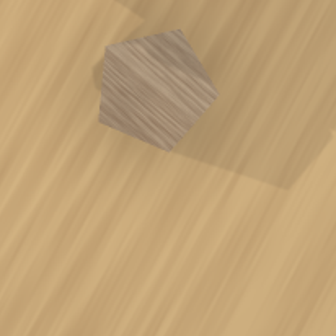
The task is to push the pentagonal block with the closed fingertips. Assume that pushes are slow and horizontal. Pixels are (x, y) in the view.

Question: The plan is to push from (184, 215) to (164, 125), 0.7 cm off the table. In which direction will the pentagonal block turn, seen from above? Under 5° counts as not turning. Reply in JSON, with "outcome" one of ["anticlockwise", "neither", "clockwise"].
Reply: {"outcome": "neither"}
